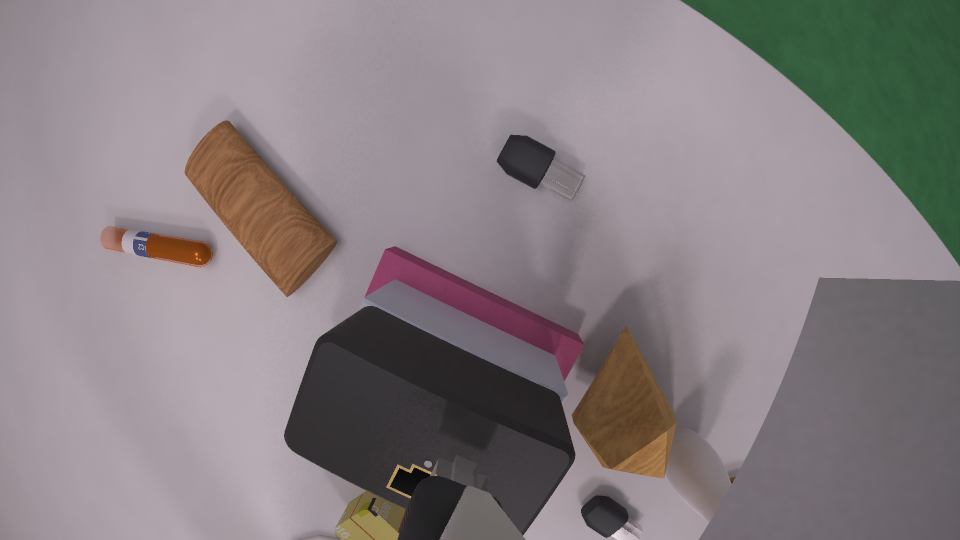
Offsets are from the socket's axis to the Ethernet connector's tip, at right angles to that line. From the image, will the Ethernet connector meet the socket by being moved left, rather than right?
Yes

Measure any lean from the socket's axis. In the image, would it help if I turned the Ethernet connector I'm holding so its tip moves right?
Yes

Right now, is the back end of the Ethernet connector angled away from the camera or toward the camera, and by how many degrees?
Toward the camera, 9 degrees

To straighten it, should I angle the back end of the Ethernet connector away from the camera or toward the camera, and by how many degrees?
Away from the camera, 9 degrees

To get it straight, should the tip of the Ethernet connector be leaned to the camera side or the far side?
Lean it 9° to the camera side.

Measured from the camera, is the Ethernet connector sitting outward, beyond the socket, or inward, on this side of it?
Inward

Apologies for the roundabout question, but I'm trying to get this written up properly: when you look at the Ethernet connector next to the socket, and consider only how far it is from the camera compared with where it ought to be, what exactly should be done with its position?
Move it farther from the camera
